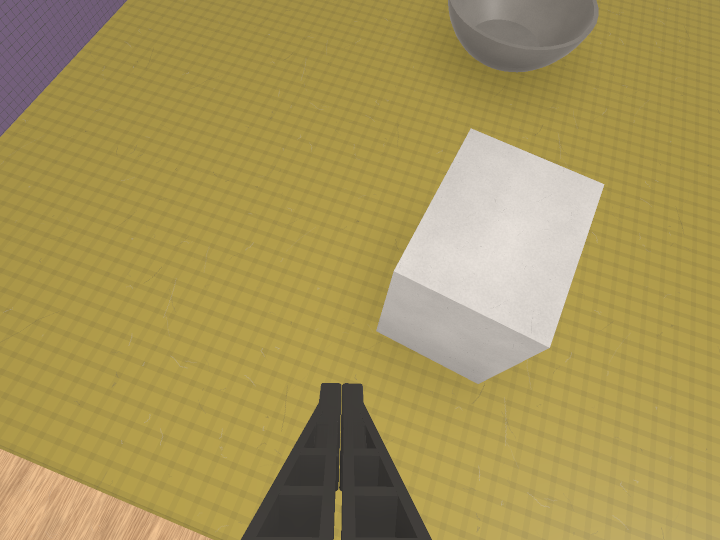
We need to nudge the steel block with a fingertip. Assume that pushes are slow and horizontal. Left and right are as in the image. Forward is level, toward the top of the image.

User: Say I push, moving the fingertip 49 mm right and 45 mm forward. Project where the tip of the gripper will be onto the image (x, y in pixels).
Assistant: [450, 296]

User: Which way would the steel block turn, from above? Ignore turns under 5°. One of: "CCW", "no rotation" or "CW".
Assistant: no rotation

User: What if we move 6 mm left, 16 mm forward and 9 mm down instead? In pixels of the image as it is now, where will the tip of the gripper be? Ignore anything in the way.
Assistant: [327, 364]

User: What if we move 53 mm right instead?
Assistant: [470, 399]
